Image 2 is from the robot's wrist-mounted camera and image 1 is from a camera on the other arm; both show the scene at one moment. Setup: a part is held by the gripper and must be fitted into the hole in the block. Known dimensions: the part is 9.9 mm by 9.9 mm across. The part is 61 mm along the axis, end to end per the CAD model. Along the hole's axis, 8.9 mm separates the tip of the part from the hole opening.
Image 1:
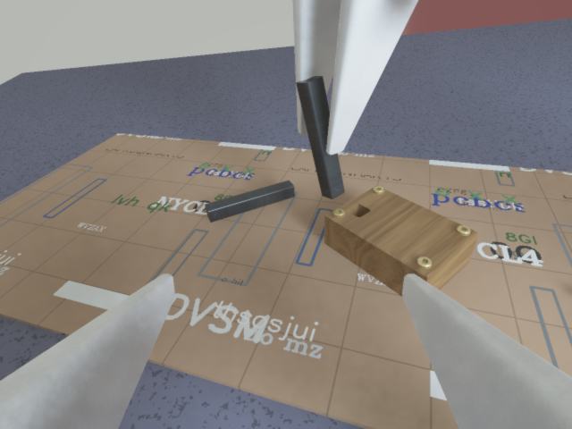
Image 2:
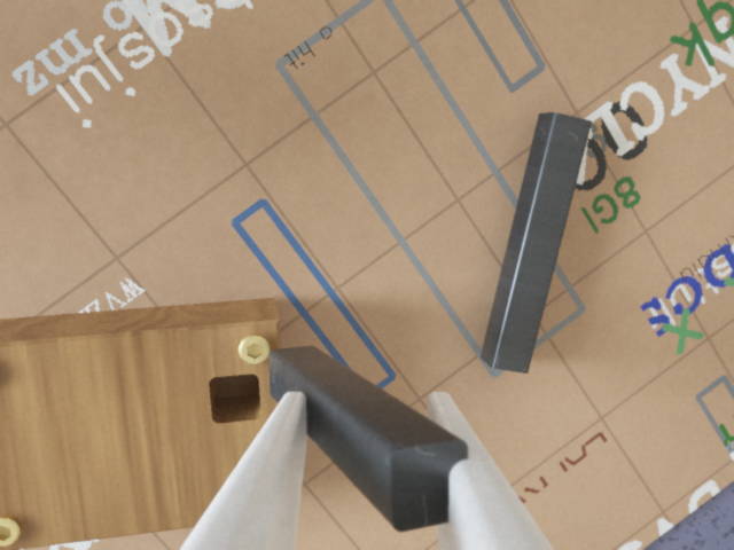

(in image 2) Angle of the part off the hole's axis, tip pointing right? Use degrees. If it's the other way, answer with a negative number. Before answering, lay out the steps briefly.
Tip at (294, 372)
50 mm back along its center line: (394, 454)
If it were straight, that would be at (322, 499)
The difference has a component of 76.0 px right
At about 7.75 px/mm, that's 76.0 / 7.75 = 9.8 mm
Its rear end leans asin(9.8 / 50) = 11° that way, so its tip points left
Answer: -11
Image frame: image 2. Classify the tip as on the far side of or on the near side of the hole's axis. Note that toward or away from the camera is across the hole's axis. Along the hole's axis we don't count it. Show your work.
Image 2: tip at (294, 372), hole at (235, 398)
Image 1: tip at (333, 193), hole at (358, 210)
Let g be the gap along the axis, d the offset away from image 2's camera, and s the offset to the right in image 2
s ≈ 12.1 mm
In image 2 it looks -5.1 mm out along the axis: 0.35 g + 0.93 d - 0.11 s = -5.1
In image 1 it looks 8.2 mm out along the axis: 0.82 g + 0.45 d + 0.36 s = 8.2
Solving: g = 8.7 mm, d = -7.3 mm
Answer: Near side
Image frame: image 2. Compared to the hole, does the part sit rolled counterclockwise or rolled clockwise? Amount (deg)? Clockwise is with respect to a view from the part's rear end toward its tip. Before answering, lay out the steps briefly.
Across its tip, its midline runs from (293, 347) to (295, 396)
Matched to the hole, that would run from (292, 347) to (296, 396)
So it's rolled about 2° clockwise
Answer: 2 degrees clockwise
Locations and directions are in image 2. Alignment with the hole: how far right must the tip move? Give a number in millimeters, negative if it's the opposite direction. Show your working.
Tip at (294, 372), hole at (235, 398)
Gap along the axis ≈ 8.9 mm
Pushed straight in, it lands at (291, 358)
Its miss has a component of 59.0 px right
Scale that way ≈ 4.87 px/mm
Offset = 59.0 / 4.87 = 12.1 mm
Answer: -12.1
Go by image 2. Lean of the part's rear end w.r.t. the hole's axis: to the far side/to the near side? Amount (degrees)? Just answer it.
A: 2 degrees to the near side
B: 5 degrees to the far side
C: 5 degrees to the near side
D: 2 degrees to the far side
C
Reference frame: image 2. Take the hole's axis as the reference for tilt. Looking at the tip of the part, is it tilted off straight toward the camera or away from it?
Away
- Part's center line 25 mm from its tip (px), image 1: (324, 151)
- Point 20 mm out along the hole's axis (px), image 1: (360, 178)
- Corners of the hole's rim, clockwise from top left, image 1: (345, 210), (357, 202), (371, 210), (359, 218)
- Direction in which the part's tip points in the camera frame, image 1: [0.25, 0.83, 0.49]
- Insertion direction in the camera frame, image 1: [0.06, 0.80, 0.59]
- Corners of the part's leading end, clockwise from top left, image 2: (268, 349), (317, 344), (319, 393), (270, 399)
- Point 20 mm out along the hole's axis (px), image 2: (234, 438)
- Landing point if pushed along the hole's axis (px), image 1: (333, 206)
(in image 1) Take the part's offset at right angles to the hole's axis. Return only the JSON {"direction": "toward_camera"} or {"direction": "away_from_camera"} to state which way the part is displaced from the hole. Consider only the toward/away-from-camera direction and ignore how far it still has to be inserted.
{"direction": "away_from_camera"}
